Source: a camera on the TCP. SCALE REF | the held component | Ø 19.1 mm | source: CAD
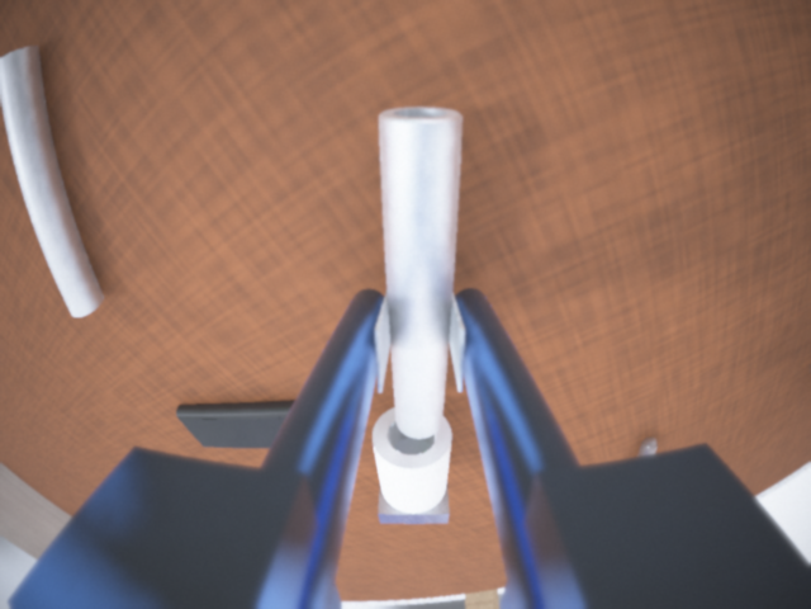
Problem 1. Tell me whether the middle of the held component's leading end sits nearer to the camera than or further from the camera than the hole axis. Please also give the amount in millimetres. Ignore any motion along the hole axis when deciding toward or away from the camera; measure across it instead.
2.6 mm further

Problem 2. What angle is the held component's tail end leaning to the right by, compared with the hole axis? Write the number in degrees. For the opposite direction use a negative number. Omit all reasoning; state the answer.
0.5

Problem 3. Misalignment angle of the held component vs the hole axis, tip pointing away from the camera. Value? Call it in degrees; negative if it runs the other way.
2.2

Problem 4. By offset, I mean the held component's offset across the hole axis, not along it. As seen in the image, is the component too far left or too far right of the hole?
Too far right

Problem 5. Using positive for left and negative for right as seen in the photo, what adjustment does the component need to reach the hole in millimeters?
+3.2 mm

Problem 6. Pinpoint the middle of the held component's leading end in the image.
(419, 419)

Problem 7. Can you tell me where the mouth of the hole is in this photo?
(411, 434)

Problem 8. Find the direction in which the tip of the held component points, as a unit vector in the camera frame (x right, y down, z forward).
[0.00, 0.78, 0.63]

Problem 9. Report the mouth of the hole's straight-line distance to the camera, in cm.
16.4 cm

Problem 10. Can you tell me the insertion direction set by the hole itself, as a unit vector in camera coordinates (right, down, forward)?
[0.01, 0.80, 0.60]

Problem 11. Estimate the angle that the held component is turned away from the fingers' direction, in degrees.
68.5

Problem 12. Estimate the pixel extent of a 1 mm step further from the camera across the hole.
1.9

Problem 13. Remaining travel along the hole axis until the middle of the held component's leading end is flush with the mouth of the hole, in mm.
7.7 mm

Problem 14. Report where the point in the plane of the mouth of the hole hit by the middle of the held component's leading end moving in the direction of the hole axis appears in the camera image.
(419, 429)

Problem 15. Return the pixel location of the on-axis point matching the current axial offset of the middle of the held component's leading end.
(411, 424)

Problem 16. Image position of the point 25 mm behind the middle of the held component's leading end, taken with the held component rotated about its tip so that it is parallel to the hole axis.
(418, 379)

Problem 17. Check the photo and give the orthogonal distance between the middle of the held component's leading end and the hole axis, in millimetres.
4.1
